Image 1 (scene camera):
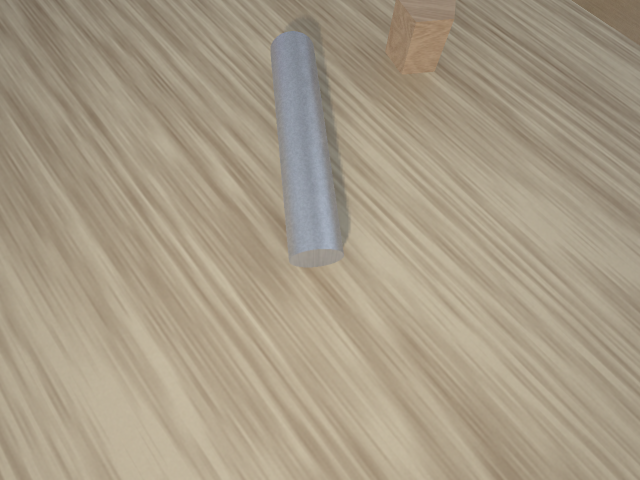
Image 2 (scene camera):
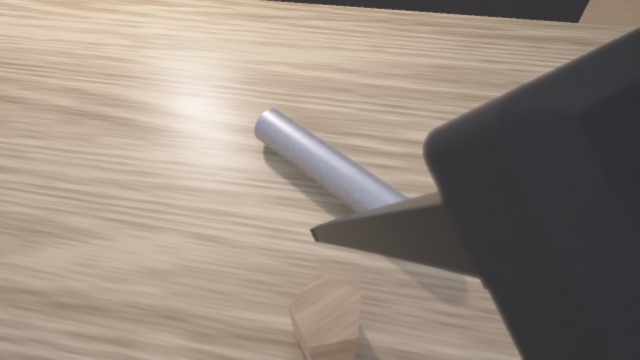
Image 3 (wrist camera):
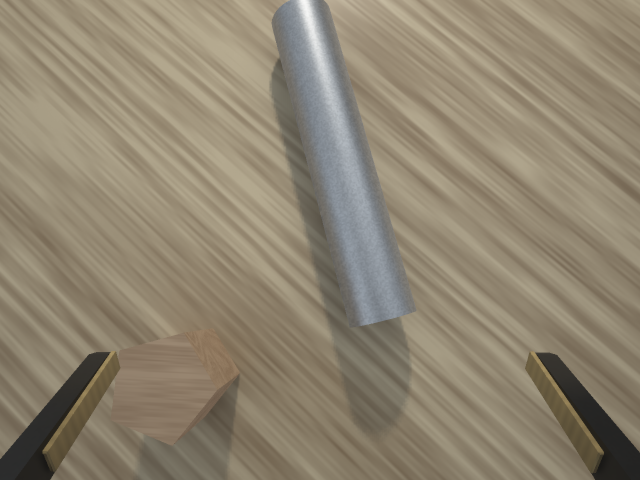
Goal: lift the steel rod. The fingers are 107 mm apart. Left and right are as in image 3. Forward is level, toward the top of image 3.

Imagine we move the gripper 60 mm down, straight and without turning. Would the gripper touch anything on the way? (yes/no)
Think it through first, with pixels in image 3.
Path of the gripper's tip: (322, 359) to (322, 342)
Height above the table: 97 mm to 37 mm
After 51 mm, a finger hits the pentagonal block at (183, 349).
Answer: yes
